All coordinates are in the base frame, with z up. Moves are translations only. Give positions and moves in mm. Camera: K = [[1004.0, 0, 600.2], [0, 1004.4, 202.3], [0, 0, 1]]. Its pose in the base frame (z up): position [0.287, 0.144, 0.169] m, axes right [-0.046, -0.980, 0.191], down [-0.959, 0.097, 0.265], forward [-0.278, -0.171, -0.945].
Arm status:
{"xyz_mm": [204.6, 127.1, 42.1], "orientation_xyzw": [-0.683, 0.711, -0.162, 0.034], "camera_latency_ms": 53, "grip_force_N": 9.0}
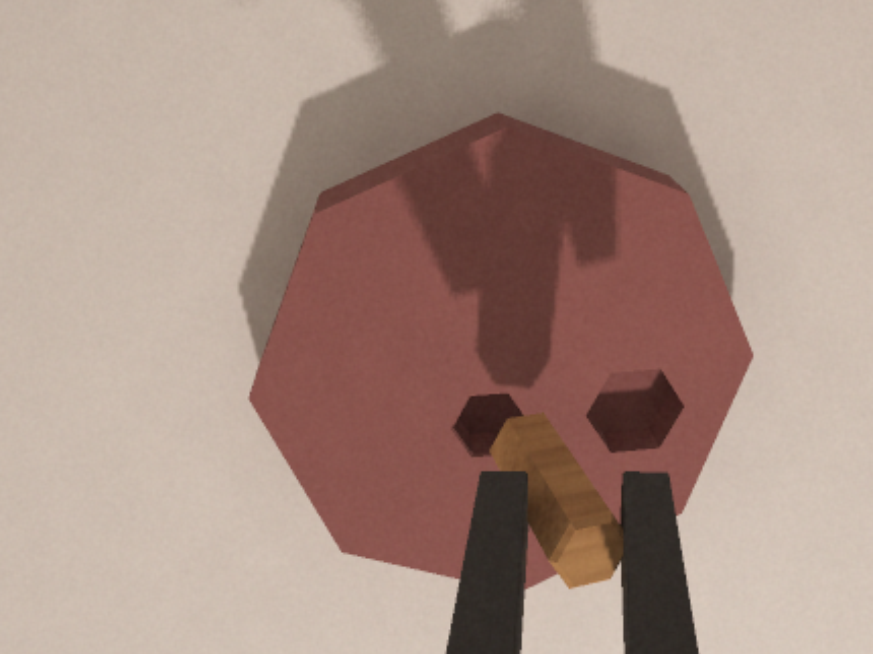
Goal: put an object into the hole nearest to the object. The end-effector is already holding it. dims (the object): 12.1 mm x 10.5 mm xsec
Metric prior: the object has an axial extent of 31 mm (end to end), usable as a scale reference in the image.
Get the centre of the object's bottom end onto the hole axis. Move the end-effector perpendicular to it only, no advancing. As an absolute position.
[203.6, 131.8, 42.1]
